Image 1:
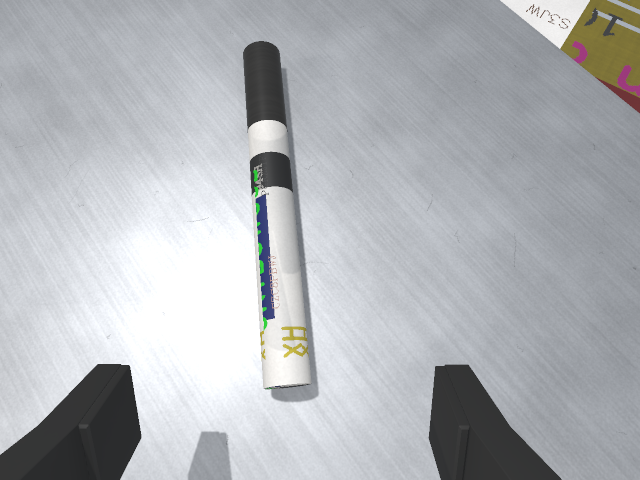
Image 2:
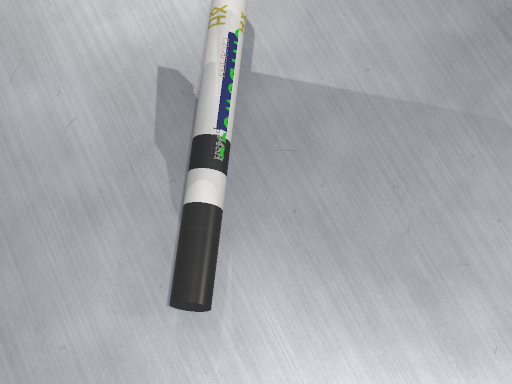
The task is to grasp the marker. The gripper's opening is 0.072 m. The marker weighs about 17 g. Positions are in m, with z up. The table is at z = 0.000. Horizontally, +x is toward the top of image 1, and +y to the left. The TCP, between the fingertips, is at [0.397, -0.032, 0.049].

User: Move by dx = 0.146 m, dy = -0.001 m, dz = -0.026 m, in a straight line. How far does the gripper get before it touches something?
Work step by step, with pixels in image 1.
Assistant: Path of the gripper's tip: [283, 402] to [300, 28]
Height above the table: 0.049 m to 0.022 m
Nothing is in the way.
Answer: All the way
